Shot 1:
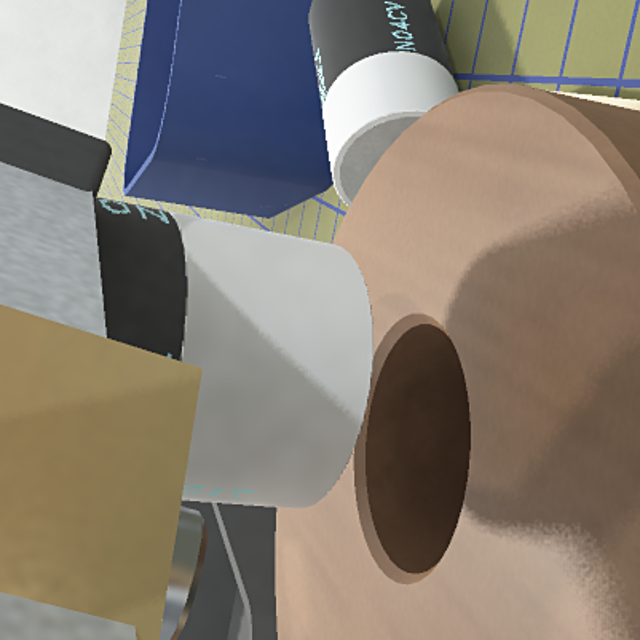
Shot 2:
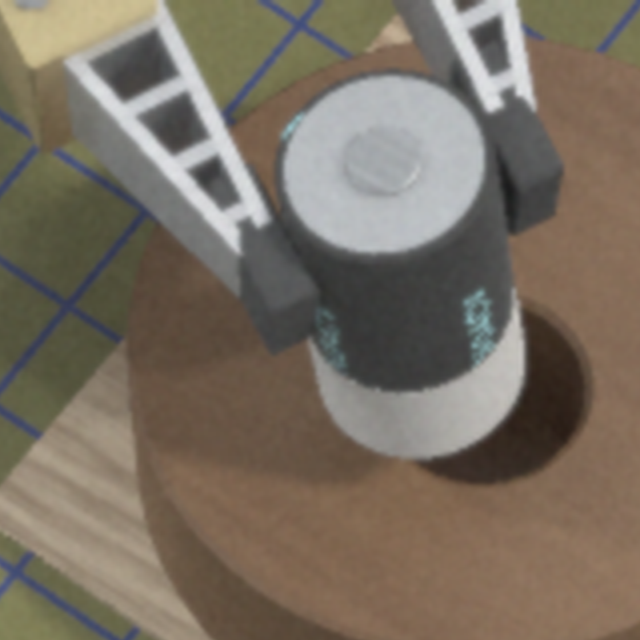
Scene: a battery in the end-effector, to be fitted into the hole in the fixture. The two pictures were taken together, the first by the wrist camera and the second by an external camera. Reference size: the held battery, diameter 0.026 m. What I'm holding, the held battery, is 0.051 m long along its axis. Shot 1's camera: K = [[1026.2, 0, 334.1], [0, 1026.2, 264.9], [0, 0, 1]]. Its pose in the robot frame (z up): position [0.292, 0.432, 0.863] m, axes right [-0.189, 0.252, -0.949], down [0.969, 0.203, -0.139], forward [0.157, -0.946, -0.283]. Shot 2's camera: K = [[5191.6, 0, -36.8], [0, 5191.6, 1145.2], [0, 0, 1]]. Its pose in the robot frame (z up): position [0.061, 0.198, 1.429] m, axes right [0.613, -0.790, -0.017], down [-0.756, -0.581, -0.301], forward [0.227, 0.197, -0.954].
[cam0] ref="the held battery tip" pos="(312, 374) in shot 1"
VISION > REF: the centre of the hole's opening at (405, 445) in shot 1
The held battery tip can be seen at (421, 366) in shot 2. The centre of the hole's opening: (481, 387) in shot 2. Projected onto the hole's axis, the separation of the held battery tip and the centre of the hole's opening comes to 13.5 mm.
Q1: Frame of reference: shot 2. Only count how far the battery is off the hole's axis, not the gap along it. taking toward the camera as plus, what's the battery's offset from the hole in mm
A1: +4.5 mm
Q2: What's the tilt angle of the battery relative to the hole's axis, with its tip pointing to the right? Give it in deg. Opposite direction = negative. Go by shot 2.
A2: +5.4
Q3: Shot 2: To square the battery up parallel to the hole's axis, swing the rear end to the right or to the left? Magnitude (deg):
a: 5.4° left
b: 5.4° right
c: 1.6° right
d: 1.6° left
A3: b
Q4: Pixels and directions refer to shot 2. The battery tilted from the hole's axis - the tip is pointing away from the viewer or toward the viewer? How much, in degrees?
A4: away, 0.6°
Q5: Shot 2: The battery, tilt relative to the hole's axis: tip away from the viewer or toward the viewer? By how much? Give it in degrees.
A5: away, 0.6°
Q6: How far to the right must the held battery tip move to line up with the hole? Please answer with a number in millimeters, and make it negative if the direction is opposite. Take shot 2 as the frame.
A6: +7.6
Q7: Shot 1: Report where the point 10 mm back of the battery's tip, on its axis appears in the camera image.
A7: (217, 361)
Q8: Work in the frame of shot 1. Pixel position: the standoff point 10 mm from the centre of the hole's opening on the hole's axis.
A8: (318, 439)
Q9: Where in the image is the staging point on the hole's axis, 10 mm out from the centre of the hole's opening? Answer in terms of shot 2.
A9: (482, 349)
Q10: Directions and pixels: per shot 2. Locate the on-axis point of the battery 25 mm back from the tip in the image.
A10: (403, 269)
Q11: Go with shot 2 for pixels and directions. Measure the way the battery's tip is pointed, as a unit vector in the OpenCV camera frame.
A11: [0.17, 0.33, 0.93]
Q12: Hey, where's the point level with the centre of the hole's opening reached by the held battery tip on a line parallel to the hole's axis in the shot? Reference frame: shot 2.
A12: (420, 417)
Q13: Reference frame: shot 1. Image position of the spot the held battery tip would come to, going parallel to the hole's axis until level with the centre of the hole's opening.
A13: (434, 385)
